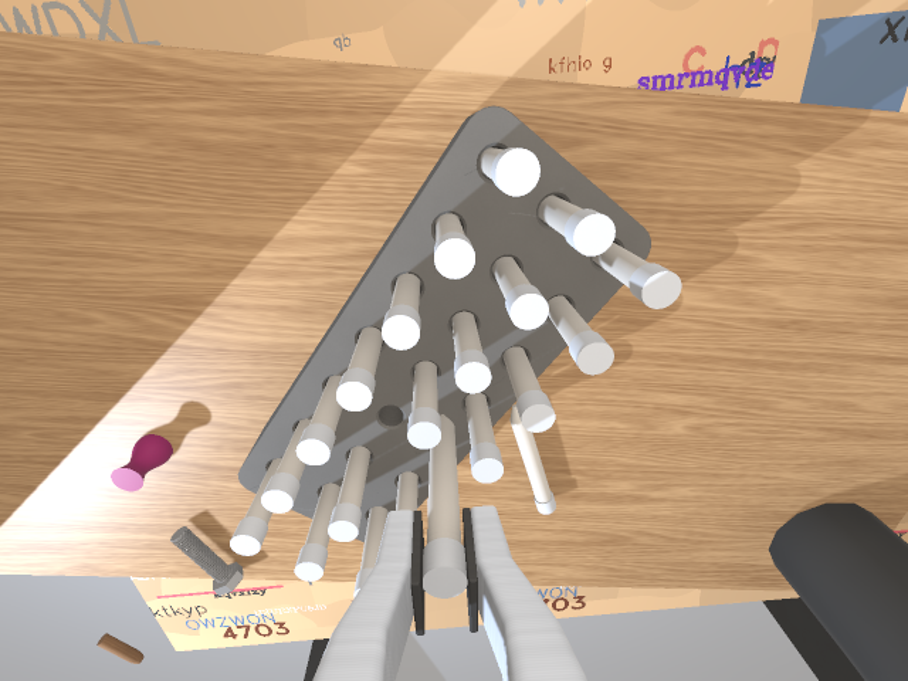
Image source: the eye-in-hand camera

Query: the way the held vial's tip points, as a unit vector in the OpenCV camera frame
[-0.01, -0.40, 0.92]

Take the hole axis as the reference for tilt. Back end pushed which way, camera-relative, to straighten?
Away from the camera.

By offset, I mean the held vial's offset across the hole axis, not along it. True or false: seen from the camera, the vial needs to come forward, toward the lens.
False

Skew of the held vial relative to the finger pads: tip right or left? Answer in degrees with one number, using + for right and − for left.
0.9

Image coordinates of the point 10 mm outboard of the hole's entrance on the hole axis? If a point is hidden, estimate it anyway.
(389, 429)

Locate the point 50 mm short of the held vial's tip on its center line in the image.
(443, 492)

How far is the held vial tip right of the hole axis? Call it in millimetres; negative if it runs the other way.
24.7

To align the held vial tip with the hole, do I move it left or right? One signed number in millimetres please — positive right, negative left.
-24.7

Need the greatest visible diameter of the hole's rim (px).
25 px

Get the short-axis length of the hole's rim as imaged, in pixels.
20 px

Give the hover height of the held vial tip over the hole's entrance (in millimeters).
14.1 mm

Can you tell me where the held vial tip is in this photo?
(442, 416)

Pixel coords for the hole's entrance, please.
(391, 417)

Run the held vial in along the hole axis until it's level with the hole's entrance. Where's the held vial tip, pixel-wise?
(441, 400)

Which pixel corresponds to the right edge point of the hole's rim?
(403, 418)

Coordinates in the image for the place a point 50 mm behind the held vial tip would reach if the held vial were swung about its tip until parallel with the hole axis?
(445, 497)

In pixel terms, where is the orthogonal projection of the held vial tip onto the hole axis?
(388, 434)

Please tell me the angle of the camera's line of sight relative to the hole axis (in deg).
35.4°
